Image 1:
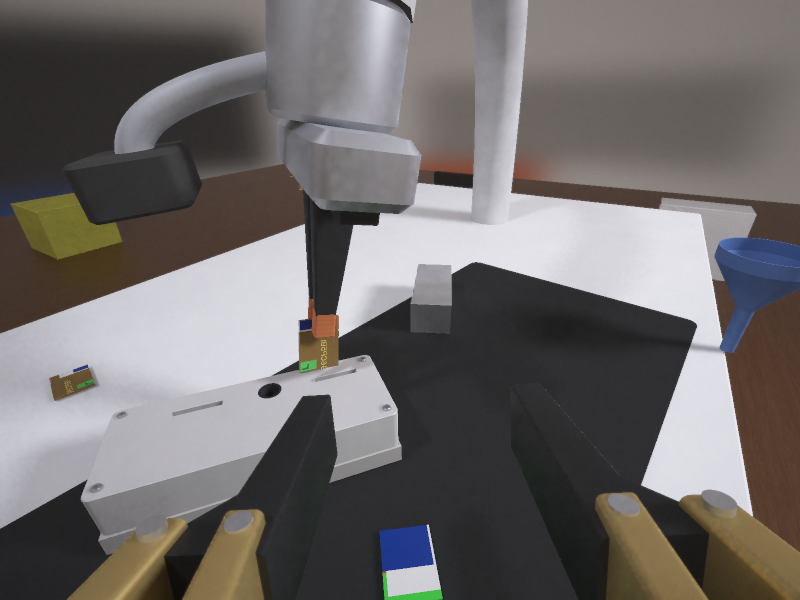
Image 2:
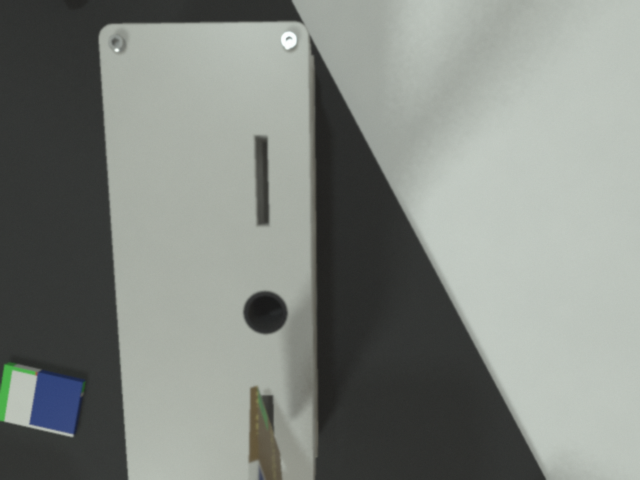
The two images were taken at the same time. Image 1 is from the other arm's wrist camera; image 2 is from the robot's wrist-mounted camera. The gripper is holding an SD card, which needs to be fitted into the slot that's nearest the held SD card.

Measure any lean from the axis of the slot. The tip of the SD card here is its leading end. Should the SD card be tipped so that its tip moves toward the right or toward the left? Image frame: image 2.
Its tip should move toward the right.
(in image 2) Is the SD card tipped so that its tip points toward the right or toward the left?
Its tip points toward the left.
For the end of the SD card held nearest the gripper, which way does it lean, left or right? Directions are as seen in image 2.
right
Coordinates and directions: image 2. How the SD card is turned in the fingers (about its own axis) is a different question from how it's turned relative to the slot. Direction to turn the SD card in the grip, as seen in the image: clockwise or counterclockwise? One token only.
clockwise
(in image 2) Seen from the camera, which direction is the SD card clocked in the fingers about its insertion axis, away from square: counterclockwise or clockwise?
counterclockwise
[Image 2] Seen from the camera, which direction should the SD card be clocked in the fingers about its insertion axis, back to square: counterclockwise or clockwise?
clockwise
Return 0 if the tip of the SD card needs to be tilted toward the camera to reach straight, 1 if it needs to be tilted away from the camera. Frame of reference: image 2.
1
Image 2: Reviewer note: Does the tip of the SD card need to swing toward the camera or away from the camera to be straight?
The tip needs to swing 5° away from the camera.
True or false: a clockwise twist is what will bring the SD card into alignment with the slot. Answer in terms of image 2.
True
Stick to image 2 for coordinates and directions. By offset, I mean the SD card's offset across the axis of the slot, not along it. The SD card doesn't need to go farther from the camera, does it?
Yes, it does.
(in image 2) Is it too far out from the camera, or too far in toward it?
Too far in toward the camera, 8.8 mm.
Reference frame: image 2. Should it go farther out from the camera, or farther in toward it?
Farther out from the camera, 8.8 mm.
